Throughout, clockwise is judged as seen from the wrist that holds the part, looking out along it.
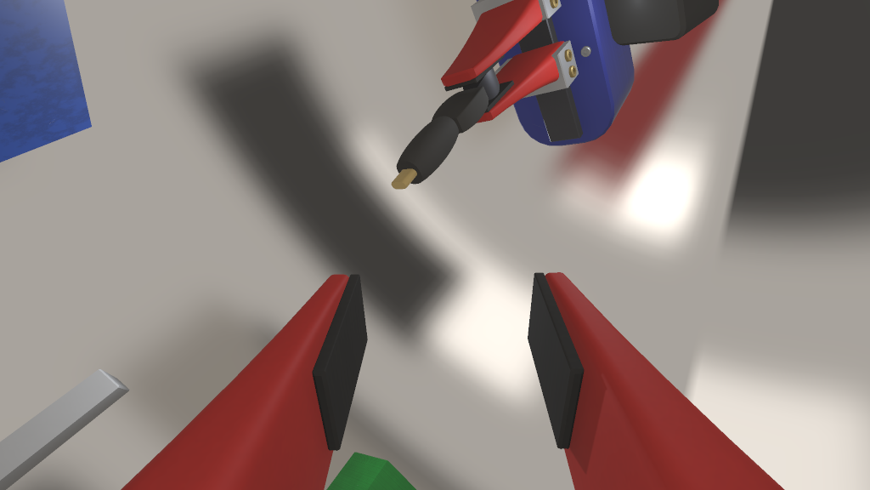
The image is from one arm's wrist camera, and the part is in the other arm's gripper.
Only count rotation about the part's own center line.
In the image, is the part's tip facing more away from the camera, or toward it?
Toward
